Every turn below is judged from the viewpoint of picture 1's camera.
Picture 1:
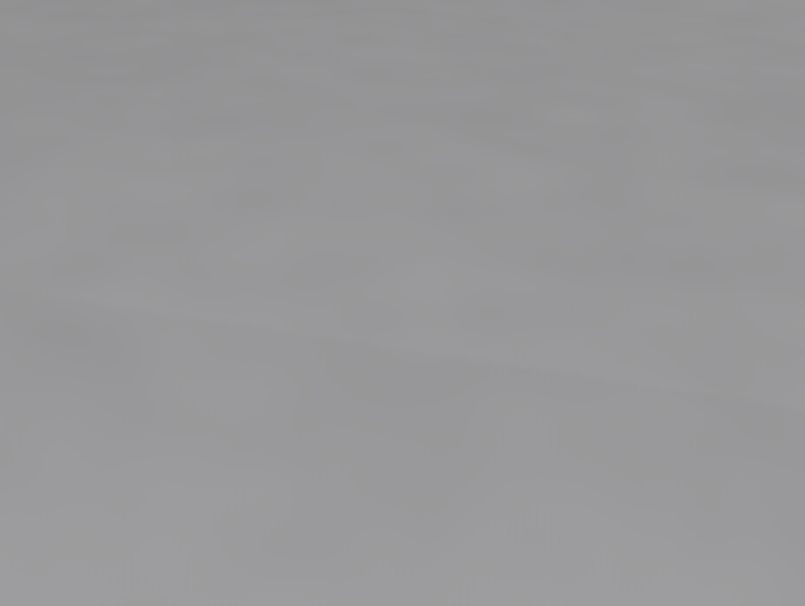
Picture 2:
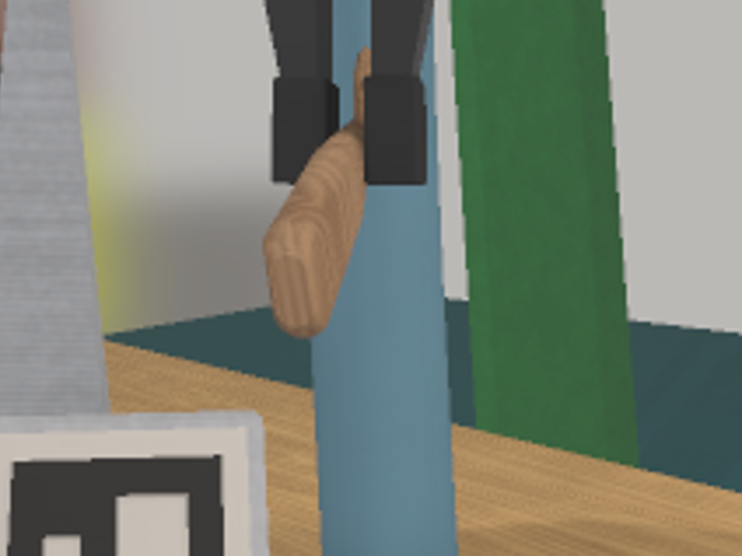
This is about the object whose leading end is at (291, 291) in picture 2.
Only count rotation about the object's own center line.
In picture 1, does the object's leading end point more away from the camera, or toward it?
away
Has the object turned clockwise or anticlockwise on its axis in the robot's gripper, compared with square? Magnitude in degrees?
6° clockwise
